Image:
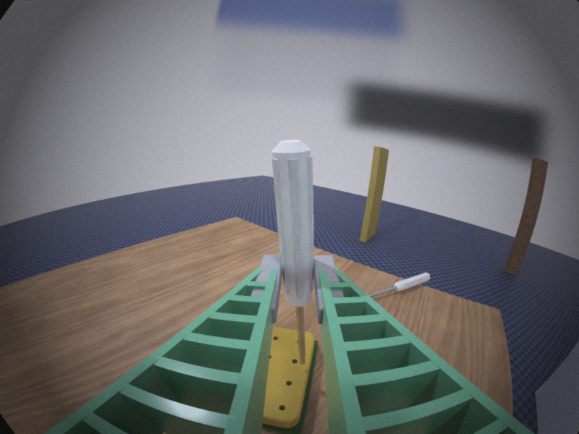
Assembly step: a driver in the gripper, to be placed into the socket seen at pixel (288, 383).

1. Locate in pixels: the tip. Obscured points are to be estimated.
(302, 362)

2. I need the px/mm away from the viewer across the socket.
1.2

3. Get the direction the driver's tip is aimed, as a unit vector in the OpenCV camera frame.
[0.05, 0.90, 0.43]

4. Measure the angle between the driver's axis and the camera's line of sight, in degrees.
27°

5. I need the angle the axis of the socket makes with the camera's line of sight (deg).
29°

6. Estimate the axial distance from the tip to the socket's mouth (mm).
8.0 mm

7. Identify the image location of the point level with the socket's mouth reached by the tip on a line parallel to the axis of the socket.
(302, 368)

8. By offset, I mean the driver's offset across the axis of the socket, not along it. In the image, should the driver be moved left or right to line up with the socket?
Left

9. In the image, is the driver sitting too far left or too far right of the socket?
Right

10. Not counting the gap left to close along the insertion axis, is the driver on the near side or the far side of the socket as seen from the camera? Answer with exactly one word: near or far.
far

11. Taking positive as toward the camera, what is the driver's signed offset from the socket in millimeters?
-13.3 mm

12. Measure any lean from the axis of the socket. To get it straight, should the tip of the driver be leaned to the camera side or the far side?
Lean it 8° to the camera side.

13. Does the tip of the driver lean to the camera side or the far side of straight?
It leans to the far side, by 8°.

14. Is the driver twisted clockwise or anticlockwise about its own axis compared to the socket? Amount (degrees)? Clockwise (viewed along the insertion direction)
Unclear from this view: probably between 26° clockwise and 22° anticlockwise. I'd look again from closer, or from another side.
